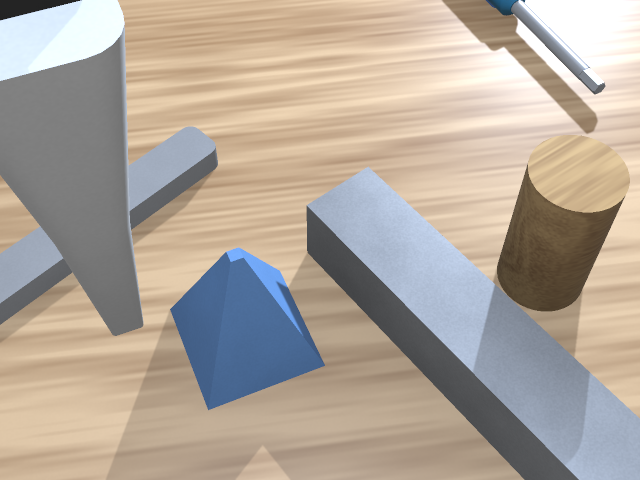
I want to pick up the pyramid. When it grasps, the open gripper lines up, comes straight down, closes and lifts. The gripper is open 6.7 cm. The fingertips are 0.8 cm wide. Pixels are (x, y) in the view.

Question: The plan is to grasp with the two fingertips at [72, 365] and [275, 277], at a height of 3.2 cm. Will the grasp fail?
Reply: No.
